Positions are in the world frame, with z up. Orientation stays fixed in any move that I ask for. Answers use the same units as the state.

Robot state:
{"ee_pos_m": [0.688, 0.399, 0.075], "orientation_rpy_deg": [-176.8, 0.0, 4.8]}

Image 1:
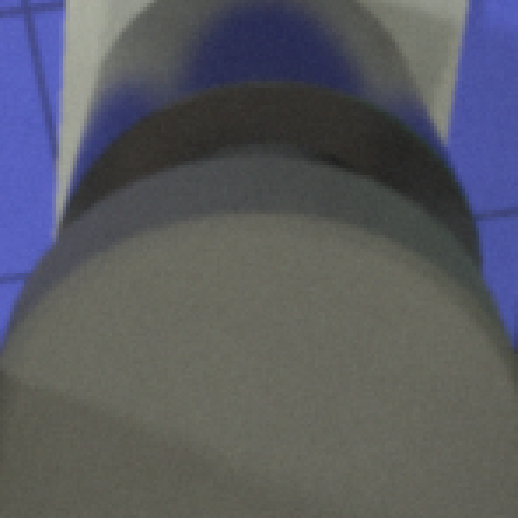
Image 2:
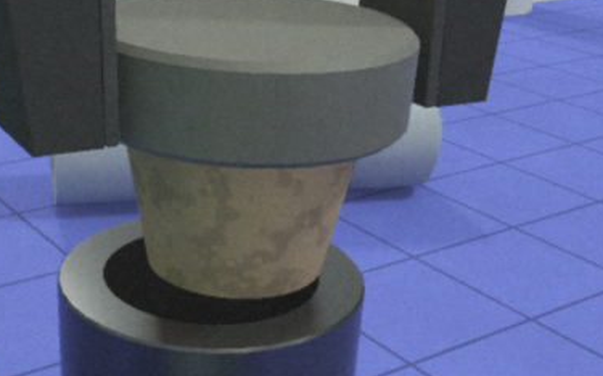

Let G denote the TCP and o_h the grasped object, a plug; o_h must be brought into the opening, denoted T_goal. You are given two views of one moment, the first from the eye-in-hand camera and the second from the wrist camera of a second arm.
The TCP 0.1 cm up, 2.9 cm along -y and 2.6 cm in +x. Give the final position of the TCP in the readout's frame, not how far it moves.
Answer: [0.714, 0.370, 0.076]
